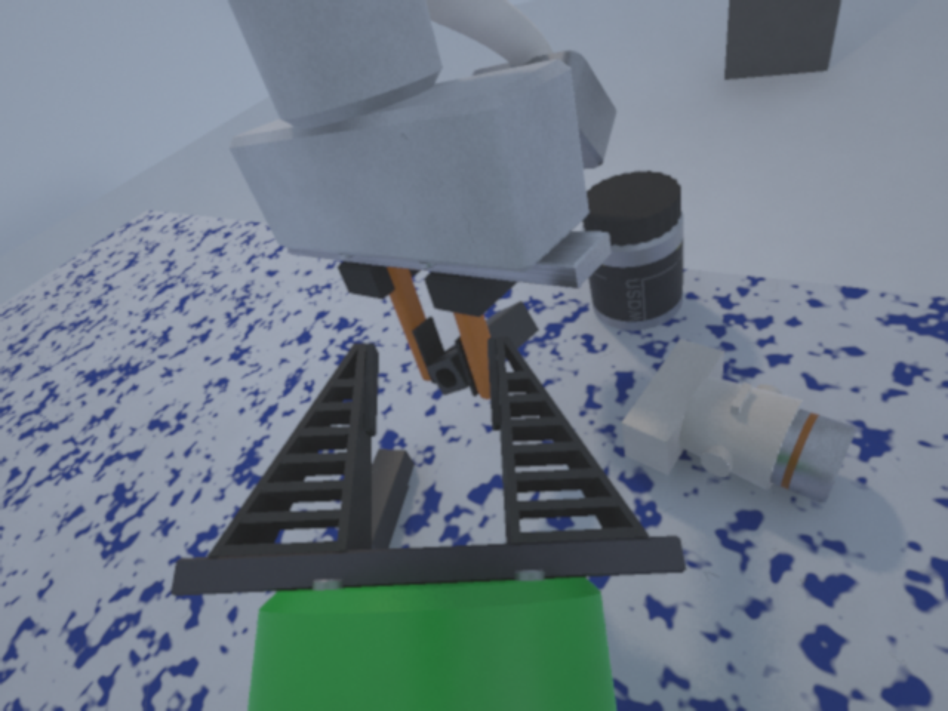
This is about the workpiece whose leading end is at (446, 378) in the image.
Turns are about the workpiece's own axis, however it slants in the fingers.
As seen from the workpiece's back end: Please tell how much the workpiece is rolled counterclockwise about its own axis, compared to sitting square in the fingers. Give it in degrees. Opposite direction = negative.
-28
